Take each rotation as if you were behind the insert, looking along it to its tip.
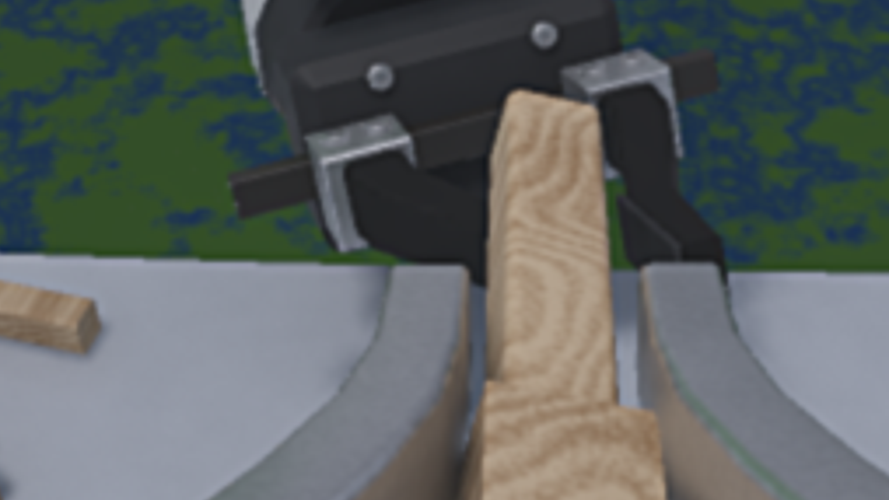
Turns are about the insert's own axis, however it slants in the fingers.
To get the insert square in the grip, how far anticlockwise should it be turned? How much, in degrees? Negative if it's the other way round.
14
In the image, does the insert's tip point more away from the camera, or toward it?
away
